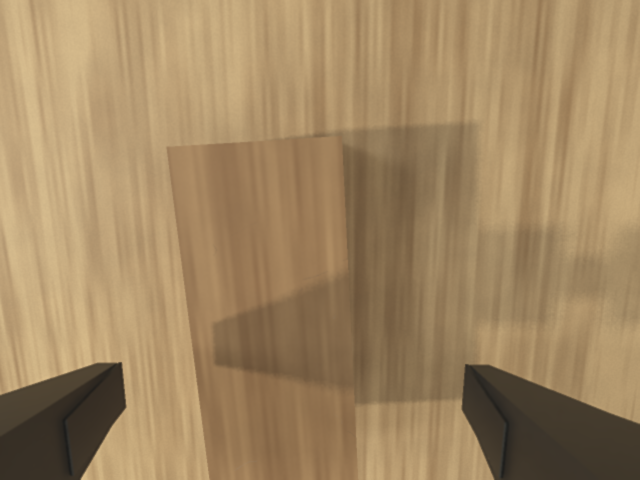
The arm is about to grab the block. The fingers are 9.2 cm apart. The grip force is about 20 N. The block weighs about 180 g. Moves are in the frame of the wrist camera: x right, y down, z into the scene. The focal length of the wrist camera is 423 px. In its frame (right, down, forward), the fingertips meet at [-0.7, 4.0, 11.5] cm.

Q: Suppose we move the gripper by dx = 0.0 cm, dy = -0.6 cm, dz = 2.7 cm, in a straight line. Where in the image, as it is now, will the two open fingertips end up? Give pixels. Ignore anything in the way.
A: [162, 340] and [435, 341]

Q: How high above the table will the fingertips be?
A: 4.4 cm

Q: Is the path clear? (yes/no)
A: yes

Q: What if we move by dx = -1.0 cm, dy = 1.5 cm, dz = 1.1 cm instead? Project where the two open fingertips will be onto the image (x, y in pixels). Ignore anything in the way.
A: [107, 421] and [414, 423]

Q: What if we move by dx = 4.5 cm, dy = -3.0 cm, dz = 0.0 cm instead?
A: [288, 275] and [626, 277]

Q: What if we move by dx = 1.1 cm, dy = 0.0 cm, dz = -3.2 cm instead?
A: [104, 440] and [572, 443]
